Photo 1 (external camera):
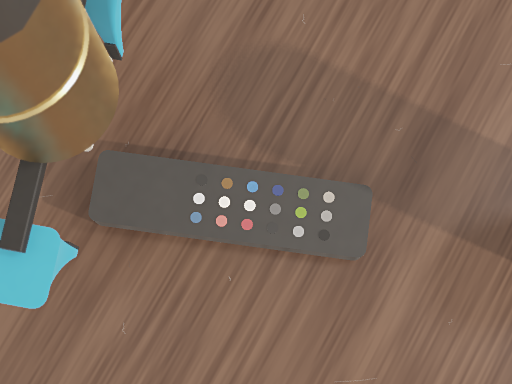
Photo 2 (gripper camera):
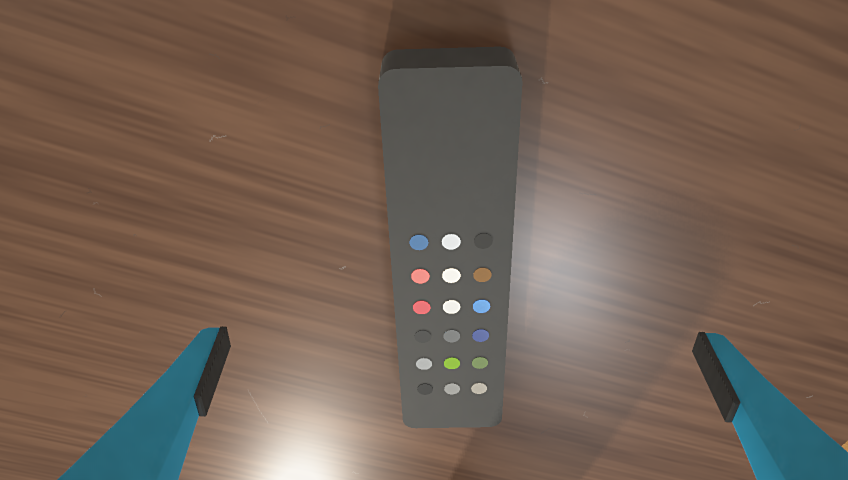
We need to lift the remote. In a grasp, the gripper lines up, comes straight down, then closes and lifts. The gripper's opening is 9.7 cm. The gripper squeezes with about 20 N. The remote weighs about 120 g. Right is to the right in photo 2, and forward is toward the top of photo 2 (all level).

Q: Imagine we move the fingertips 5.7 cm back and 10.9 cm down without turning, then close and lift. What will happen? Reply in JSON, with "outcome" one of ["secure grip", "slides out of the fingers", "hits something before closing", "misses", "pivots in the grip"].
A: {"outcome": "secure grip"}

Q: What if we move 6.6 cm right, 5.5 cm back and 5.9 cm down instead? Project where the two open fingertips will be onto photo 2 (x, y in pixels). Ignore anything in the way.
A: [500, 333] and [790, 336]

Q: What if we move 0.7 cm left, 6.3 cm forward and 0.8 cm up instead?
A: [86, 45] and [770, 54]

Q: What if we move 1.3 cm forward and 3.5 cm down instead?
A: [256, 195] and [658, 200]

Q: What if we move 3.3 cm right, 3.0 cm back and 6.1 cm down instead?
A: [400, 270] and [709, 274]
